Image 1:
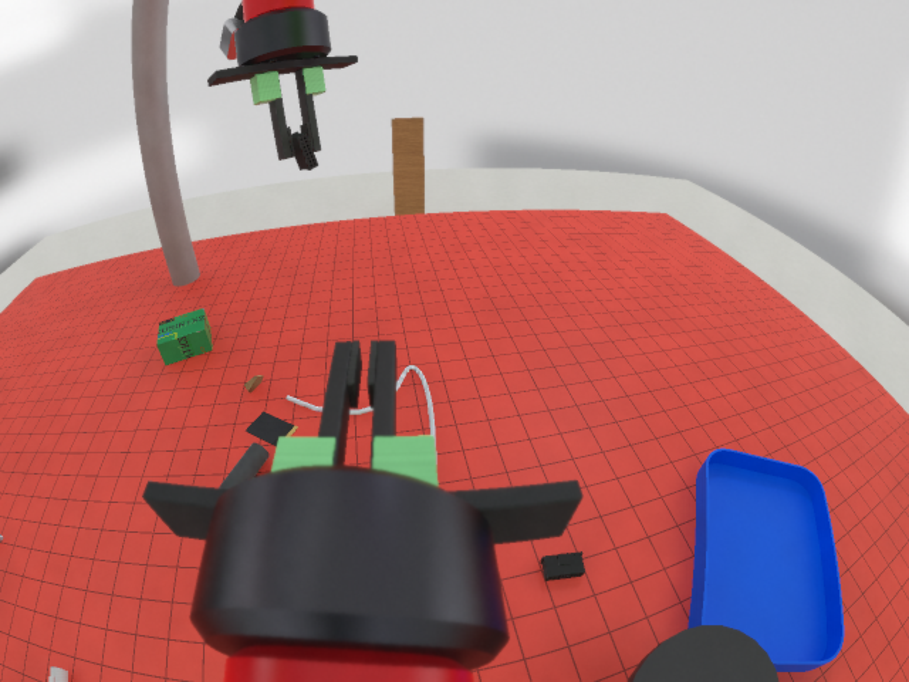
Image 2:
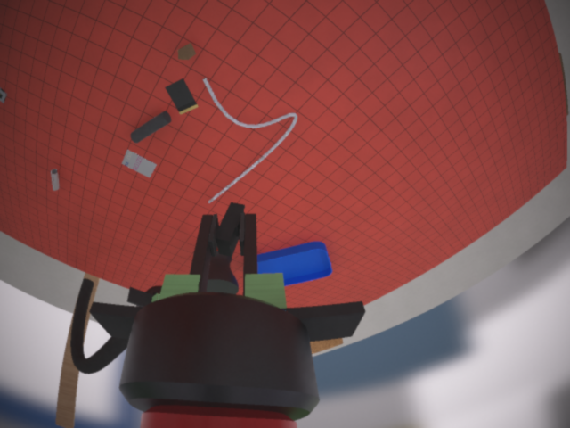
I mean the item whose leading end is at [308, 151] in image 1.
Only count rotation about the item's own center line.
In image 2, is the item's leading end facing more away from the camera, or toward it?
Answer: Away
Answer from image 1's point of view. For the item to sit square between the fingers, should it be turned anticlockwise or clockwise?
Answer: Clockwise
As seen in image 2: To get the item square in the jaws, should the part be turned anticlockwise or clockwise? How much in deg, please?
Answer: 16° anticlockwise
